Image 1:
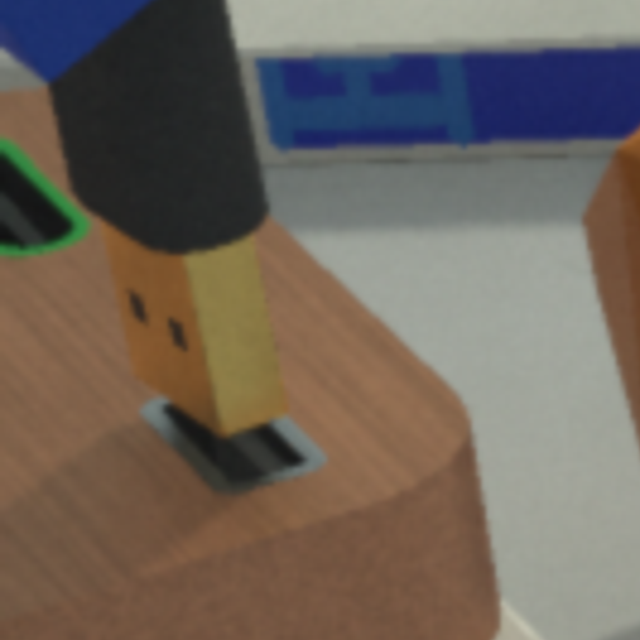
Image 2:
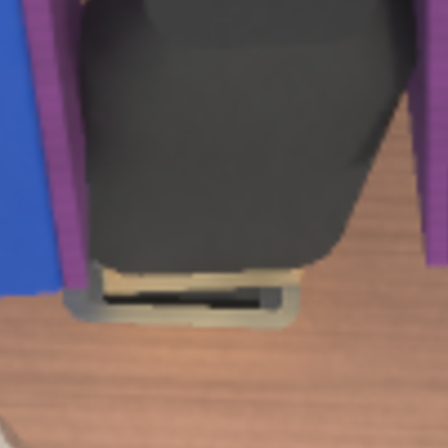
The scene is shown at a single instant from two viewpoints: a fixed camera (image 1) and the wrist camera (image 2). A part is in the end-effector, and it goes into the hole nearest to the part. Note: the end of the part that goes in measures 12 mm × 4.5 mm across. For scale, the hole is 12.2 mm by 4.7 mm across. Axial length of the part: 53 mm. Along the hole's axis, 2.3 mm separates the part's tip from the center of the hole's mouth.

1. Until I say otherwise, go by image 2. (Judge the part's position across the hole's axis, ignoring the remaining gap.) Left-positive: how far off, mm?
-1 mm
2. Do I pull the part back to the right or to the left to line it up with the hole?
left
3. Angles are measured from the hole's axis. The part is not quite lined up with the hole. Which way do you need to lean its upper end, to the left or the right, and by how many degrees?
To the left, 3°
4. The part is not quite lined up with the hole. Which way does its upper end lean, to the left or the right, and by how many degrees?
To the right, 3°
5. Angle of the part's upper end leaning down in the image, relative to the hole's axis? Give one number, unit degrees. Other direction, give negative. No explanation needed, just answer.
0
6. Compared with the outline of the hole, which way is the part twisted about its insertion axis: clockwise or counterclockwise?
It's twisted counterclockwise.
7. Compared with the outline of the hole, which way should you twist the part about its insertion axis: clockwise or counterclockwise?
Twist it clockwise.
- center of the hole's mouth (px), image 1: (232, 435)
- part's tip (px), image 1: (211, 397)
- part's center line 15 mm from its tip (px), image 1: (161, 161)
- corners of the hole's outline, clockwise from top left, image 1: (157, 407), (232, 385), (309, 463), (233, 487)
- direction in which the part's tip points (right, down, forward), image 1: [0.08, 0.85, 0.53]
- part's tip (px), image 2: (199, 253)
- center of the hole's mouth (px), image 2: (182, 268)
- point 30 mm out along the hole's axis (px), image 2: (181, 147)
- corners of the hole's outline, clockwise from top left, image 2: (84, 227), (283, 234), (281, 311), (80, 303)
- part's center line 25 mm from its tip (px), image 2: (223, 150)
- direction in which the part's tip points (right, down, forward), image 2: [-0.03, 0.33, 0.94]
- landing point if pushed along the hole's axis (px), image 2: (199, 261)
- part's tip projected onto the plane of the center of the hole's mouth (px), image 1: (218, 431)
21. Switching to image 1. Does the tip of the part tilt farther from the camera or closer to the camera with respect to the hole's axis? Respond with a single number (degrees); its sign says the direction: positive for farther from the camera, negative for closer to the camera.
-2
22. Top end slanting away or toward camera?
away
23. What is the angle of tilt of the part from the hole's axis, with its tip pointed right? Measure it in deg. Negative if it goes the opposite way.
+1
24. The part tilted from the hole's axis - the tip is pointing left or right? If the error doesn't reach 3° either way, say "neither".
neither
